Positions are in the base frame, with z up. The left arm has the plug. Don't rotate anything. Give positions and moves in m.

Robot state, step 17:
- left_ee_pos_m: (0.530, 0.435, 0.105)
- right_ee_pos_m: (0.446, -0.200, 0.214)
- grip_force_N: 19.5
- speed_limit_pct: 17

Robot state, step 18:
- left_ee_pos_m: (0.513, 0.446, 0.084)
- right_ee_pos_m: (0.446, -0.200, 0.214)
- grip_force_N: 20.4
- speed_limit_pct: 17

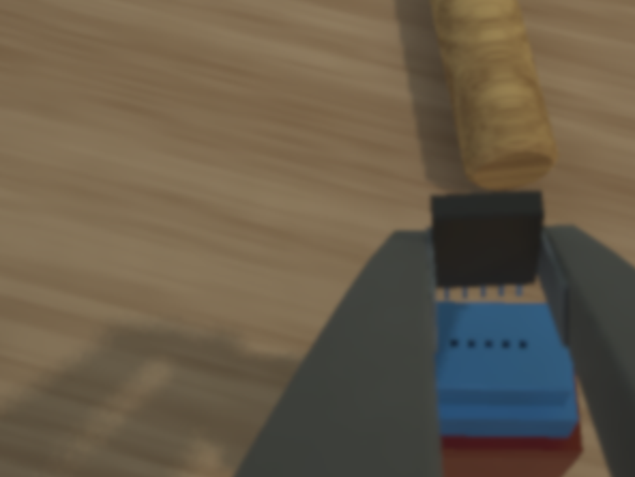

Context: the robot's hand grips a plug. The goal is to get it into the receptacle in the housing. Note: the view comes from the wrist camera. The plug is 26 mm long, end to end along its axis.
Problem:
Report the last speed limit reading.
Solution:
17%
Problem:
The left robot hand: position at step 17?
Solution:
(0.530, 0.435, 0.105)
